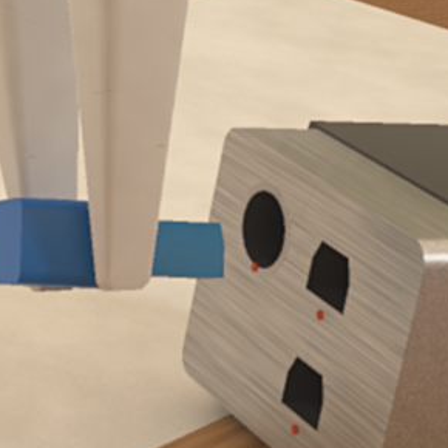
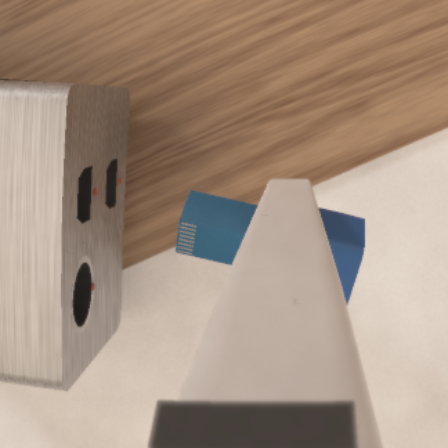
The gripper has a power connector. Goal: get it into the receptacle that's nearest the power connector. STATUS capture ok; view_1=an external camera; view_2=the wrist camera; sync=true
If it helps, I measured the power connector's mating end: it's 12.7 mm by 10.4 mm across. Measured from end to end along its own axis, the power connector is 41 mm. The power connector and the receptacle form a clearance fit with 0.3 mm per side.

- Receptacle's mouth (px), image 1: (329, 275)
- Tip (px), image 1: (211, 251)
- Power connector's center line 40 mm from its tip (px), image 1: (11, 241)
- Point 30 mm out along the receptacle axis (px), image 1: (196, 276)
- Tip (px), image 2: (182, 224)
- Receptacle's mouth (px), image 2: (84, 195)
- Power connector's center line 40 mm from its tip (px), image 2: (350, 262)
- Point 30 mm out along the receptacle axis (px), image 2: (206, 205)
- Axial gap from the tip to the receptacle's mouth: 24.9 mm
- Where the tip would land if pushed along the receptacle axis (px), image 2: (79, 215)
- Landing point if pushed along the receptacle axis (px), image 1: (320, 250)
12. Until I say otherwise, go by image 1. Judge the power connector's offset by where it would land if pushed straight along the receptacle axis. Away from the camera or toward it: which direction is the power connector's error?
Away from the camera.
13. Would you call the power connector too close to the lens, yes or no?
No
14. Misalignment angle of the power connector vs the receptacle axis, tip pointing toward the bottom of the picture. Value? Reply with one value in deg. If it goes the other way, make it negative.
2.7
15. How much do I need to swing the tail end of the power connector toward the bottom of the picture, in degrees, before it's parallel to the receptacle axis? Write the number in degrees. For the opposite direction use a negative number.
2.7
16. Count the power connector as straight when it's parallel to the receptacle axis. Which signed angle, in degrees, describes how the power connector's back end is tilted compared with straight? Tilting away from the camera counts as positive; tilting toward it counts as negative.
+8.1°
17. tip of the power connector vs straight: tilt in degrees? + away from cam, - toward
-8.1°
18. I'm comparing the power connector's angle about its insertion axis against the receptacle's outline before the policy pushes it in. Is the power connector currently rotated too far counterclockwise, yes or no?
Yes.
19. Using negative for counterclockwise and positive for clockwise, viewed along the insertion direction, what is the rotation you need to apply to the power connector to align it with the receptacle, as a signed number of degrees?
+22.9°
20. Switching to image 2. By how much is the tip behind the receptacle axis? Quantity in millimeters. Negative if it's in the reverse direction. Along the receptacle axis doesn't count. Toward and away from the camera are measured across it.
-2.6
